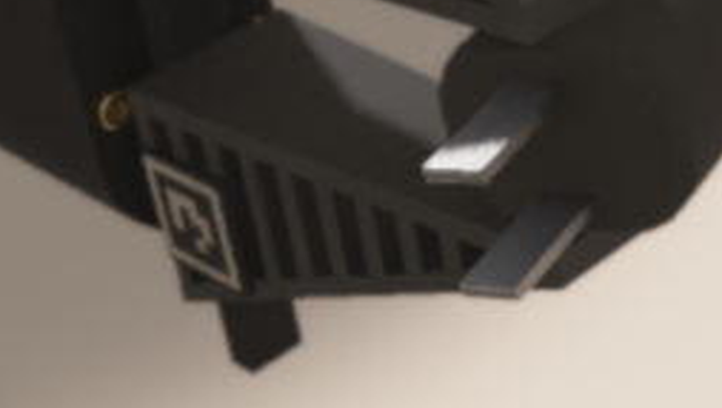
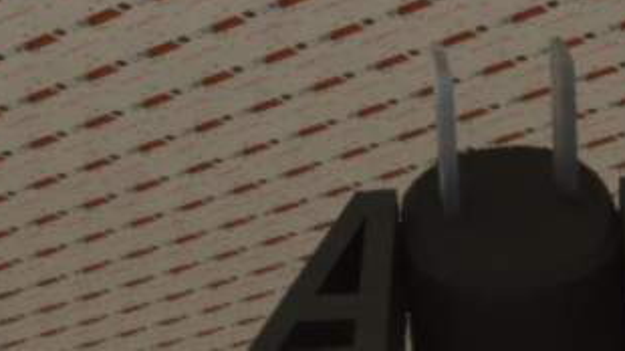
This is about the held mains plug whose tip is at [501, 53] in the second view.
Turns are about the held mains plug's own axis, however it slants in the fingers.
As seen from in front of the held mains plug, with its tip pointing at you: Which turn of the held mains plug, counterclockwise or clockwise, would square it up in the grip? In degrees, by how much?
clockwise, 8°
